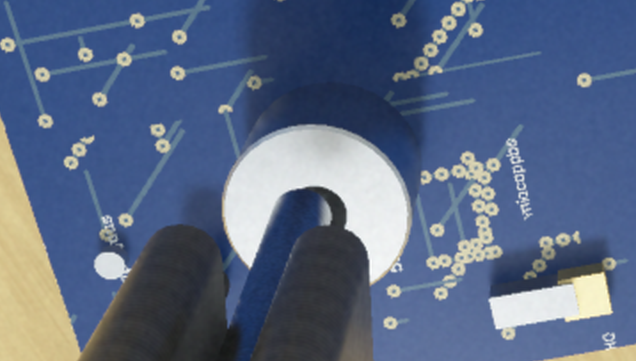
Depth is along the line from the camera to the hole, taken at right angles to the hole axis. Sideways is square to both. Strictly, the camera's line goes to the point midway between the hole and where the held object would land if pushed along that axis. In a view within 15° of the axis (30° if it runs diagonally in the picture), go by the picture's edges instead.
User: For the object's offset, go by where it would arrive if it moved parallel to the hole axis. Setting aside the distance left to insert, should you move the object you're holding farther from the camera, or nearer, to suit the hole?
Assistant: Farther
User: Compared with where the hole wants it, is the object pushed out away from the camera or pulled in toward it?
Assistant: Pulled in
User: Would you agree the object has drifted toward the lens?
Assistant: Yes
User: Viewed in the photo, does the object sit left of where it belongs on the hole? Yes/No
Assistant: Yes
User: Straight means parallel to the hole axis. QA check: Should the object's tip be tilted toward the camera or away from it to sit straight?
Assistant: The tip should be tilted 3° away from the camera.
